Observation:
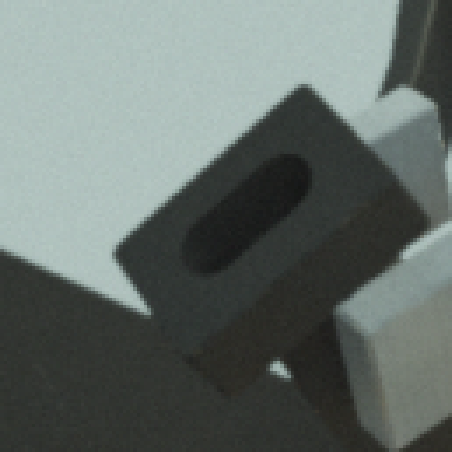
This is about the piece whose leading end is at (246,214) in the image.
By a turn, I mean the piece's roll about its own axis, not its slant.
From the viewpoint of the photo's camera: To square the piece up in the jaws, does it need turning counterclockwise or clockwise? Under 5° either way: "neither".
Counterclockwise

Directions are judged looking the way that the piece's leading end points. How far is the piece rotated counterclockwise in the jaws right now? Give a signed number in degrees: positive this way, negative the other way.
8

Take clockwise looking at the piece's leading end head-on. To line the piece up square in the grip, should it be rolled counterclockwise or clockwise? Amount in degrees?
Counterclockwise, 8°
